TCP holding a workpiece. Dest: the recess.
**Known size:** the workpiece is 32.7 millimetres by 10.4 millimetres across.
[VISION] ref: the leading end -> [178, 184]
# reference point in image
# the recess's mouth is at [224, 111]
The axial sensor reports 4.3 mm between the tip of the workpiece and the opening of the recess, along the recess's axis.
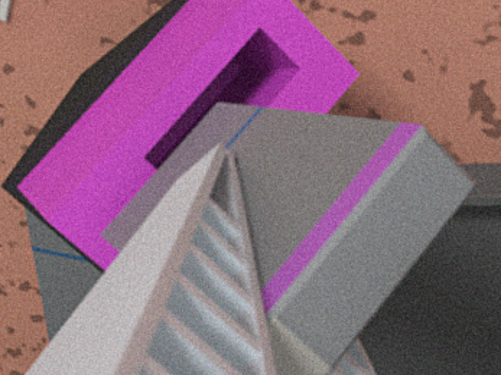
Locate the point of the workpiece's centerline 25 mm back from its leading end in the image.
[221, 203]
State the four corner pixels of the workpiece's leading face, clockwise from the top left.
[216, 107], [248, 138], [139, 263], [105, 233]
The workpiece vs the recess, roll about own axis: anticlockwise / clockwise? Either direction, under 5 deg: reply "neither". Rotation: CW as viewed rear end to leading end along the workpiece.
neither
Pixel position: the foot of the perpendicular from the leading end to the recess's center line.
[231, 112]
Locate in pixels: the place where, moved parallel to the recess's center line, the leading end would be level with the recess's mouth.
[172, 182]
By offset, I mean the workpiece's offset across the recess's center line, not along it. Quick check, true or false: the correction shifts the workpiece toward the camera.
False
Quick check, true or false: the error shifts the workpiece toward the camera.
True
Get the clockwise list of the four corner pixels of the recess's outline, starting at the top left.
[260, 26], [300, 68], [188, 198], [143, 157]
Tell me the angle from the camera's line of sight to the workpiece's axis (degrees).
17 deg
